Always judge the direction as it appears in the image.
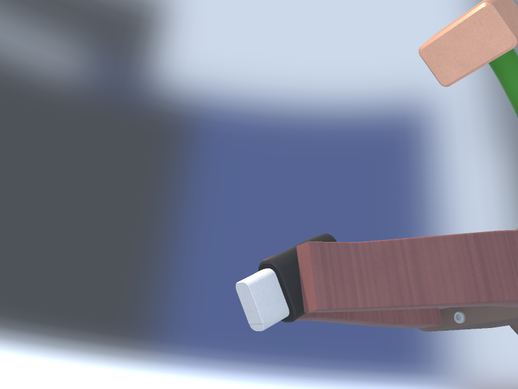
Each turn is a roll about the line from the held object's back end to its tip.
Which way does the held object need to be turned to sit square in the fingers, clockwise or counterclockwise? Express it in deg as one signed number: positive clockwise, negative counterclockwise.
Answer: -7
